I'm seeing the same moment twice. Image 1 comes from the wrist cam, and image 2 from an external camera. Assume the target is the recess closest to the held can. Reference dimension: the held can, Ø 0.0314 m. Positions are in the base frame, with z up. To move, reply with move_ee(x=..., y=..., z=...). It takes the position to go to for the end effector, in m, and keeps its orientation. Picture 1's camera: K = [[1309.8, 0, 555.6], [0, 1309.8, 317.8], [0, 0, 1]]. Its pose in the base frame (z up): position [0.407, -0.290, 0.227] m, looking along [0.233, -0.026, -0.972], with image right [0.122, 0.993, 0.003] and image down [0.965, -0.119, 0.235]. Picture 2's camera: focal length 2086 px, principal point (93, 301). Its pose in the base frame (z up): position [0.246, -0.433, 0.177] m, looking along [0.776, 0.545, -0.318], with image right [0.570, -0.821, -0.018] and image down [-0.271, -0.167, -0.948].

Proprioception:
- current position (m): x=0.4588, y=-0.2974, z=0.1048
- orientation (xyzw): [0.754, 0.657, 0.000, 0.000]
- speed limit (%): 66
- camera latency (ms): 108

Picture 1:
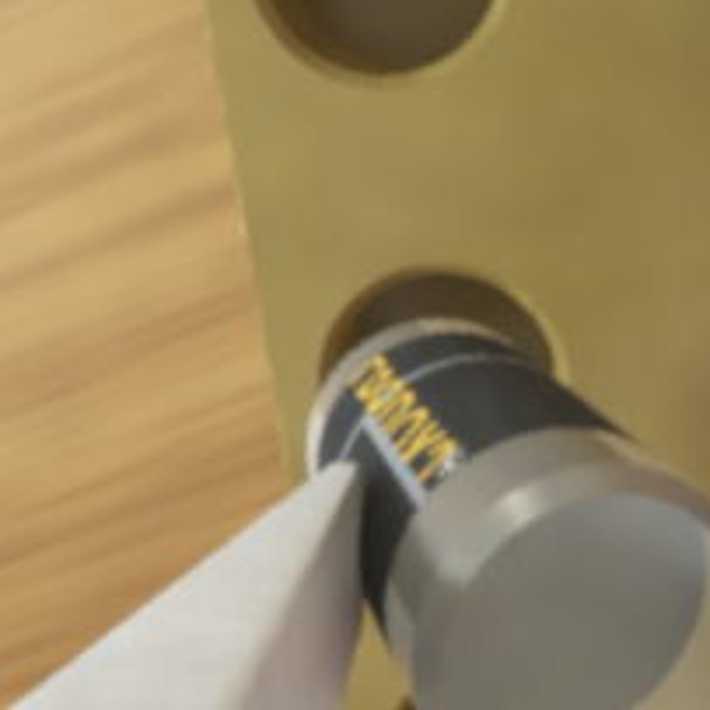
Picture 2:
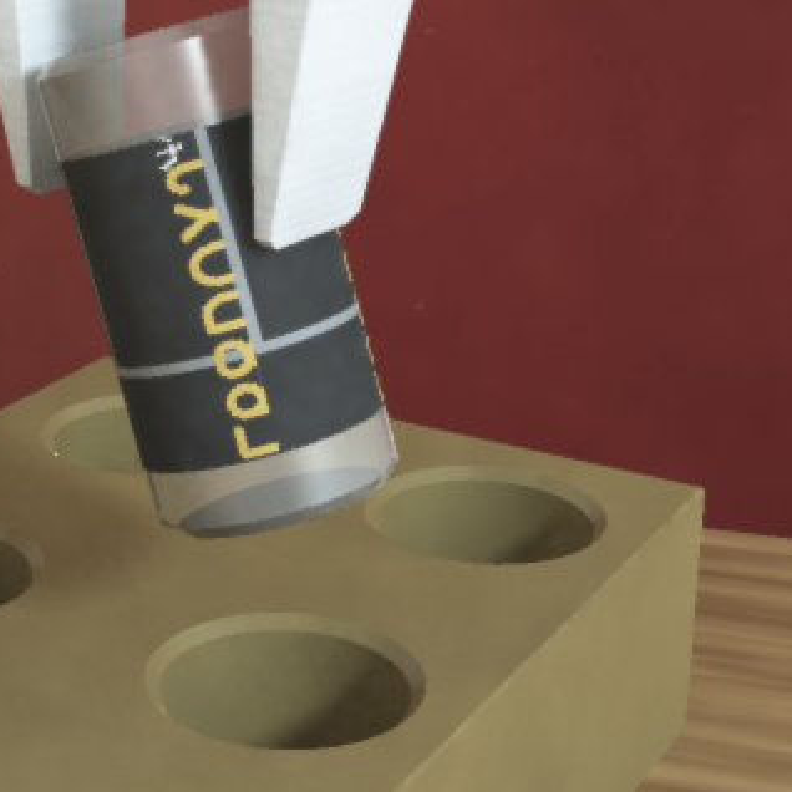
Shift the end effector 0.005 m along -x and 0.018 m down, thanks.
move_ee(x=0.4538, y=-0.2974, z=0.0868)
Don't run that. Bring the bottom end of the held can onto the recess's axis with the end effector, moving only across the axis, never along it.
move_ee(x=0.4598, y=-0.2977, z=0.1048)
